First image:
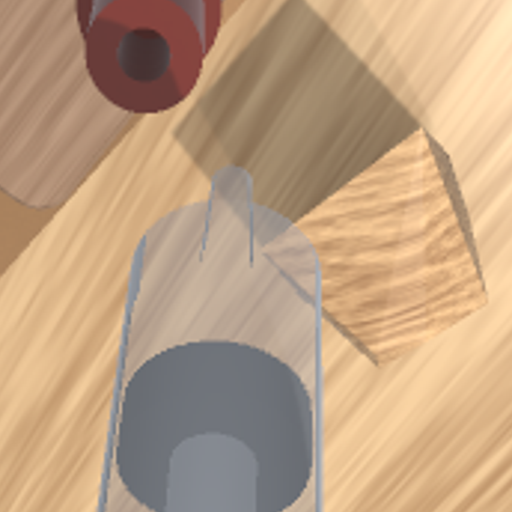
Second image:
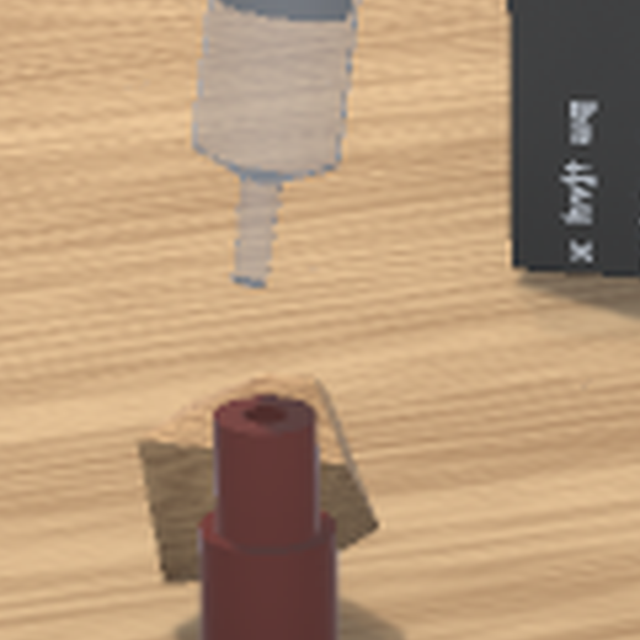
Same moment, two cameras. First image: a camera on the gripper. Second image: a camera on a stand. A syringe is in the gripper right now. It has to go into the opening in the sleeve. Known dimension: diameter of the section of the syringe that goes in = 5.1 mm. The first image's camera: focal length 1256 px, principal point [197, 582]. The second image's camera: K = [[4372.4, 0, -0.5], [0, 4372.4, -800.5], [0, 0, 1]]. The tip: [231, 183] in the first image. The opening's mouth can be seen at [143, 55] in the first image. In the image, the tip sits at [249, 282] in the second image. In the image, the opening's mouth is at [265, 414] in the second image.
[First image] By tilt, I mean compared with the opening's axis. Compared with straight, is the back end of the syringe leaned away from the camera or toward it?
Away from the camera
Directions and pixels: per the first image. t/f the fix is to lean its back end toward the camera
true
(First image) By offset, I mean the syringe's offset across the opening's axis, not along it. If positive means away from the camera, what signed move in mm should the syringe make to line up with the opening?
-8 mm
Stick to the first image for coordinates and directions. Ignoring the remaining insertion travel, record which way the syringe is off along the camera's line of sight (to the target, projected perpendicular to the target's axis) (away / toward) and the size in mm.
Away, 8 mm
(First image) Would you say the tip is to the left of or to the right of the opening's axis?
right
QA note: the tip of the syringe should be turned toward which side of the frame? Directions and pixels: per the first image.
Left
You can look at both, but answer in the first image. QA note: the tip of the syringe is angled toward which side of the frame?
Right
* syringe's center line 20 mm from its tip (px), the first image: [223, 310]
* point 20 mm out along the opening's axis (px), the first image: [135, 135]
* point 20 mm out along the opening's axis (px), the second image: [262, 249]
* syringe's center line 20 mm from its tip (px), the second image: [269, 117]
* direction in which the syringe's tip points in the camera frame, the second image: [-0.12, 0.99, 0.01]
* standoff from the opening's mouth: 12 mm
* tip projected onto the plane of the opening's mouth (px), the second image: [251, 376]
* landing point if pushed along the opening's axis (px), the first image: [230, 135]
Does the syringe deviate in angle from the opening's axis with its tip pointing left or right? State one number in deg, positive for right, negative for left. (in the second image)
-8
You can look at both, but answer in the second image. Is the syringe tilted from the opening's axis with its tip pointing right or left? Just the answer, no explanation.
left
